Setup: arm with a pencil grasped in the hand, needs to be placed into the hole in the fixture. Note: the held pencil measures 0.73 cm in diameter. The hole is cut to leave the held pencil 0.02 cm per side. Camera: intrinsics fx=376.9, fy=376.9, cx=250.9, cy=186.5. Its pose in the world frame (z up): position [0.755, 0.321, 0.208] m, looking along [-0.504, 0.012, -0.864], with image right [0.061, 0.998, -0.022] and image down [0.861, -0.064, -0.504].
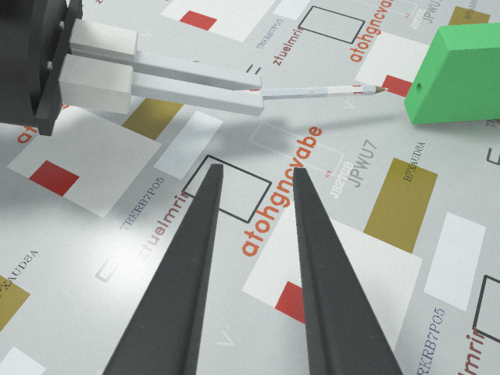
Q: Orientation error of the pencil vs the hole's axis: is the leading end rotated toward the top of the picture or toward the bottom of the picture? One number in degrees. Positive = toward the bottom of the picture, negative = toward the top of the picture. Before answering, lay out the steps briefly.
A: Leading end at [387, 89]
50 mm back along its center line: [321, 92]
If it were straight, that would be at [318, 93]
The difference has a component of 1.2 px toward the top of the picture
At about 1.45 px/mm, that's 1.2 / 1.45 = 0.8 mm
Its tail end leans asin(0.8 / 50) = 1° that way, so its leading end points toward the bottom of the picture
So: 1
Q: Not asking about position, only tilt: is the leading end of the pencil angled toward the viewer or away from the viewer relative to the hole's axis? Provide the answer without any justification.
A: away
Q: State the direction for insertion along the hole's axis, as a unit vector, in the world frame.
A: [0.00, 1.00, 0.00]
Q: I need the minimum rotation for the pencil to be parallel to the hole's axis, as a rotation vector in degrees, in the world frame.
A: [6, 0, -4]
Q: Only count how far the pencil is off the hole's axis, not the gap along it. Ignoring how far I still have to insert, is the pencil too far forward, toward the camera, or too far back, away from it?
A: It's too far back.
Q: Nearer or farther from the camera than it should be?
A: farther
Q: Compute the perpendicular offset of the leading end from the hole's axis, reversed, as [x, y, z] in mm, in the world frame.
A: [6.3, 0.0, 5.3]
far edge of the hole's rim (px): [416, 88]
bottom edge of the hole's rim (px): [418, 94]
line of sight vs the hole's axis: 65°
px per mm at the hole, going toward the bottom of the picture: 1.5
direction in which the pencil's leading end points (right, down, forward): [0.99, -0.08, 0.14]
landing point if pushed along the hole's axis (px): [413, 87]
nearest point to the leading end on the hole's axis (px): [392, 90]
